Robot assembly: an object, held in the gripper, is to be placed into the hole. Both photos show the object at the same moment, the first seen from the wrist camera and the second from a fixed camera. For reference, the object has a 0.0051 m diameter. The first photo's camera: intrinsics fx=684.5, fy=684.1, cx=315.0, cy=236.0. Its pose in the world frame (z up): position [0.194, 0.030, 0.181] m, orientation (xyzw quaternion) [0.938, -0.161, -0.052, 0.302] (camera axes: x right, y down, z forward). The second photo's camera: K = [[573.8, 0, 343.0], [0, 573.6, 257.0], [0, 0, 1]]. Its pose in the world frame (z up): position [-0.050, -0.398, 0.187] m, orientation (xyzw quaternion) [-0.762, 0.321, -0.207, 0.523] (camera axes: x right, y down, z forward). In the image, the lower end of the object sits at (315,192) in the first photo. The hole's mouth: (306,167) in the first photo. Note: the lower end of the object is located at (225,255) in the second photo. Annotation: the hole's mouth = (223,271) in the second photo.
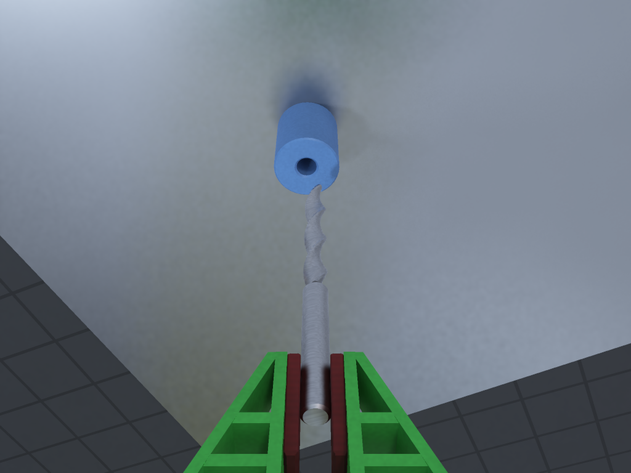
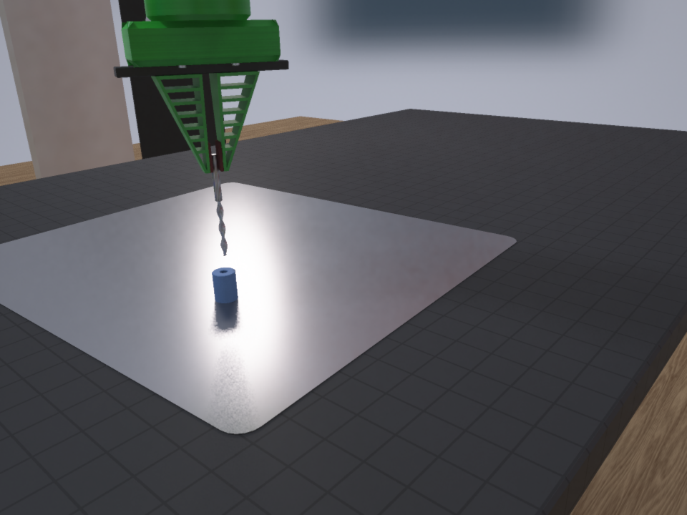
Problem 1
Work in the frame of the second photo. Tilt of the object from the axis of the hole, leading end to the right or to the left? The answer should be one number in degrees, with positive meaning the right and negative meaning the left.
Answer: 0.6
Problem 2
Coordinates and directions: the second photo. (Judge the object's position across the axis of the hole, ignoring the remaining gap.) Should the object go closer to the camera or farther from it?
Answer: Closer
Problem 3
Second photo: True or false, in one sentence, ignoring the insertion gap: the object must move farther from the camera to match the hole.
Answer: False, it must not move farther from the camera.
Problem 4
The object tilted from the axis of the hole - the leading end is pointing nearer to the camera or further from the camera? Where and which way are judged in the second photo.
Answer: Nearer
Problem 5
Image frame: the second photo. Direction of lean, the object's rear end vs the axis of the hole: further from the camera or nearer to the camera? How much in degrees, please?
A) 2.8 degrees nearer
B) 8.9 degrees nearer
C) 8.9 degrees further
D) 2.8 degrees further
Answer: D
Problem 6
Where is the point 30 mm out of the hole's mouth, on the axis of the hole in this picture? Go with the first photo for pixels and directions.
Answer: (305,232)
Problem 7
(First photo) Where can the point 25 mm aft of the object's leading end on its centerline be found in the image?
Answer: (315,247)
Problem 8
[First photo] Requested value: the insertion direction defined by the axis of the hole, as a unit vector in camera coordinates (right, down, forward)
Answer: [0.00, -0.58, 0.81]
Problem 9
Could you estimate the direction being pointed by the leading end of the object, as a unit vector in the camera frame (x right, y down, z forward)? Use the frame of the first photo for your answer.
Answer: [0.00, -0.54, 0.84]
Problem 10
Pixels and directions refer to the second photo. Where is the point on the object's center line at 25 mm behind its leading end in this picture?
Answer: (221,222)
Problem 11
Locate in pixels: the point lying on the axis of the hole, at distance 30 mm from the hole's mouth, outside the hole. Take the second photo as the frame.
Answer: (219,233)
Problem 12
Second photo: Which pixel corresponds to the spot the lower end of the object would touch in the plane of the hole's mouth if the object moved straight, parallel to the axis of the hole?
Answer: (226,270)
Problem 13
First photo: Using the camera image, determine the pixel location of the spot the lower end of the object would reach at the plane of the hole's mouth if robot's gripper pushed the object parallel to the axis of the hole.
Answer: (315,167)
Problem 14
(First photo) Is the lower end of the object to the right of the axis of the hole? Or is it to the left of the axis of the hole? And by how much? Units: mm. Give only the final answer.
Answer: 2.4 mm right
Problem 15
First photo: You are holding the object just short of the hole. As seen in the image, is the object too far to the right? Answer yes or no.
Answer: Yes
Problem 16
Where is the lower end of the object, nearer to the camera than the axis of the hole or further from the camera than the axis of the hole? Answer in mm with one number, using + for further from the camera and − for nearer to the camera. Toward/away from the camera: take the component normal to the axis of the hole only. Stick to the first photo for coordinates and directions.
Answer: -0.2
